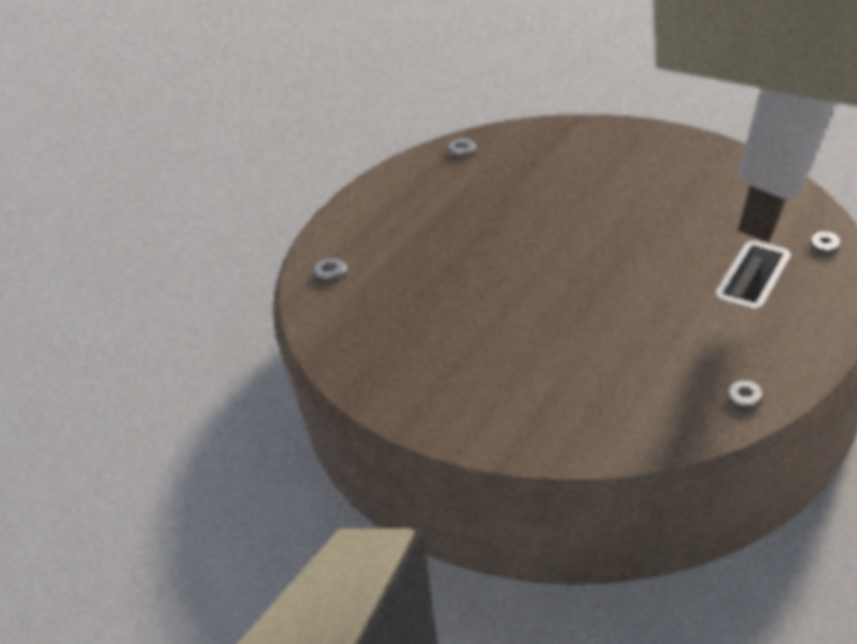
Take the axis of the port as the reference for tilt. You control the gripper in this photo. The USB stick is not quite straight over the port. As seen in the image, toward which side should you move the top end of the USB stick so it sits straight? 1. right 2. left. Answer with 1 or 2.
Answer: 2

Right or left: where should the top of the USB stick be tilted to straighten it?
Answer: left

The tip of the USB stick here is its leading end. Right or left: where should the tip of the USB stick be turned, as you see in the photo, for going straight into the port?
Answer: right

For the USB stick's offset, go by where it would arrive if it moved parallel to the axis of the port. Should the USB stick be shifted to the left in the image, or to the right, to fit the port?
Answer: It should be shifted to the left.

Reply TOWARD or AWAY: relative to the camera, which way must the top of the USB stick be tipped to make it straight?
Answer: AWAY

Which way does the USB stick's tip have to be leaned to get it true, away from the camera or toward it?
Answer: Toward
